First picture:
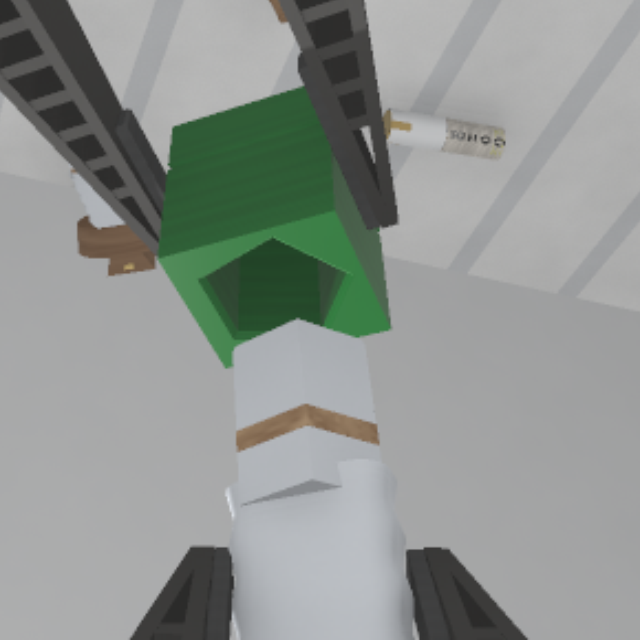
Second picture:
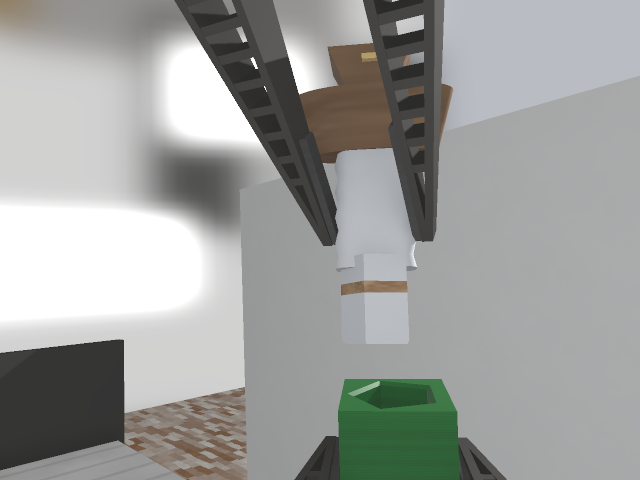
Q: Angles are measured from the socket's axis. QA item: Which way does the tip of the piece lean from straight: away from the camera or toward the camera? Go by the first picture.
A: The tip leans 10° toward the camera.

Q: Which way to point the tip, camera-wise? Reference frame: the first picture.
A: Away from the camera.

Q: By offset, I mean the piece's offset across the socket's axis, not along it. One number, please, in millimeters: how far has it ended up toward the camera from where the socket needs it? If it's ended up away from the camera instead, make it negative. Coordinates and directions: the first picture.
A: +2.7 mm

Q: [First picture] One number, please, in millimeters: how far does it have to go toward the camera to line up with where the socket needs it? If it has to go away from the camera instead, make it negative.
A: -2.7 mm

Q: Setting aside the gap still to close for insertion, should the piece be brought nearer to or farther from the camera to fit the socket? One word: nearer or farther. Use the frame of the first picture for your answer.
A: farther

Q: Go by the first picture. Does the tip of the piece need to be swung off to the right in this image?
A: Yes.

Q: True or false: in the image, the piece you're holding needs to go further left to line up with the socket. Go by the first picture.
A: True

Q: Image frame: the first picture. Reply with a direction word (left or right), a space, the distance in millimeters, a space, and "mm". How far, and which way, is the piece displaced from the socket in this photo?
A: right 3.0 mm

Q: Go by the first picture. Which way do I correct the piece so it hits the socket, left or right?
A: left
